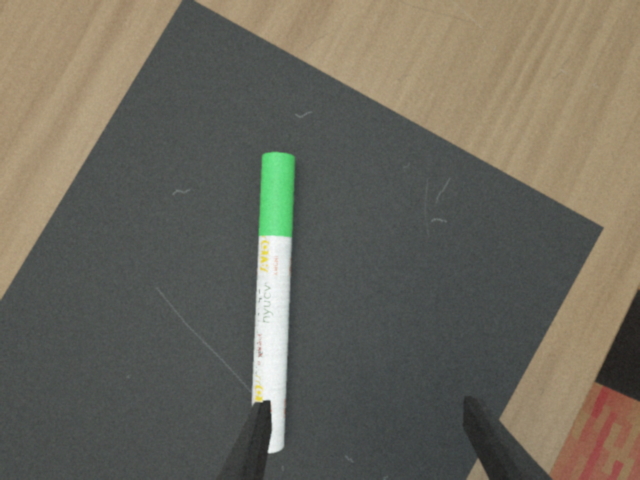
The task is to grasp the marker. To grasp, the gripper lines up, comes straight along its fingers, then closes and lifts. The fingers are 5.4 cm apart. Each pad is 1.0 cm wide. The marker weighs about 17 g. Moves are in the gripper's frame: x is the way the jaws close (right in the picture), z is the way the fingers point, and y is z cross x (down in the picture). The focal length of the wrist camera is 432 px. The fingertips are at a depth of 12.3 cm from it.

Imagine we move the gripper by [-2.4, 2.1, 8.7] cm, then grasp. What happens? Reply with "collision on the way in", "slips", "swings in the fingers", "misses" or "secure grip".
secure grip

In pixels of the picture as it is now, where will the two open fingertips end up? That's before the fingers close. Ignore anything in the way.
[247, 348] and [357, 346]

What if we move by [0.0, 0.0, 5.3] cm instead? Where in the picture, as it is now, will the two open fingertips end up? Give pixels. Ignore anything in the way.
[287, 336] and [421, 333]

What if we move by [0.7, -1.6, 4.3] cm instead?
[301, 307] and [446, 304]

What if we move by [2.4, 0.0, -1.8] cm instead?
[361, 456] and [585, 453]

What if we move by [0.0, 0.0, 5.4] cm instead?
[287, 335] and [420, 332]

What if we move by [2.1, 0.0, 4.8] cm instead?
[340, 340] and [478, 337]
